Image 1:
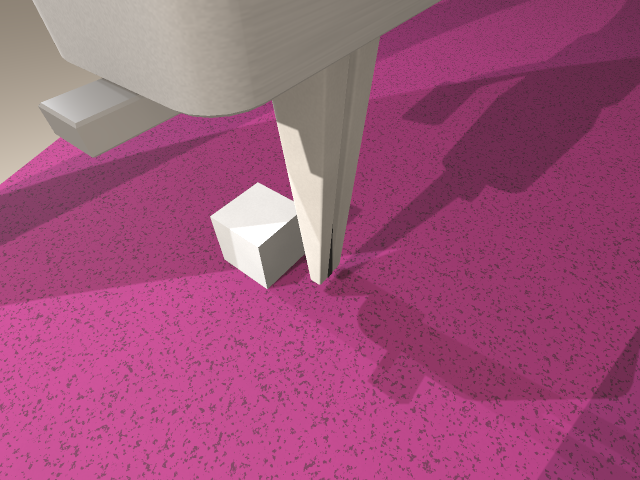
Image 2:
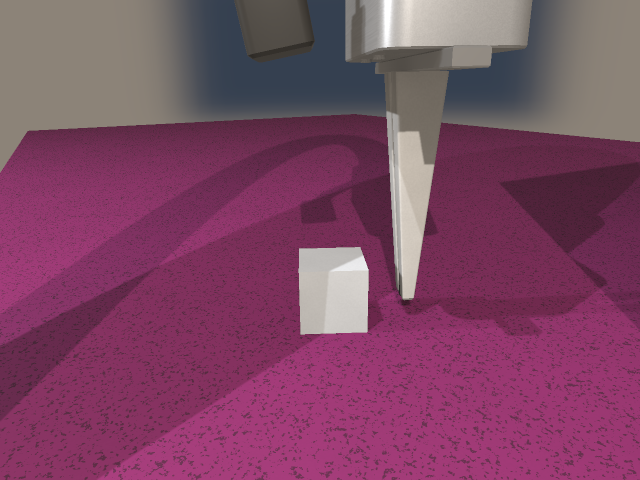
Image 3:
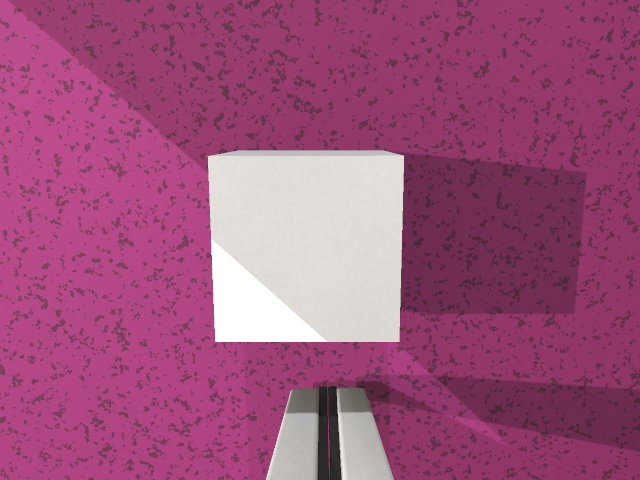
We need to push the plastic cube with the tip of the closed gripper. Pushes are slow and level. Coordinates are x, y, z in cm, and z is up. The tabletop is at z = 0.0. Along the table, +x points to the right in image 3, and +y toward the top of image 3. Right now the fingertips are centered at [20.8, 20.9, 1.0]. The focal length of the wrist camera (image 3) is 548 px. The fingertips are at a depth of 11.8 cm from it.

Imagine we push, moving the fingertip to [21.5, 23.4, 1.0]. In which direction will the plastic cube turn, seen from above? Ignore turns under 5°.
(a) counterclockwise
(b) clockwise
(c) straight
a
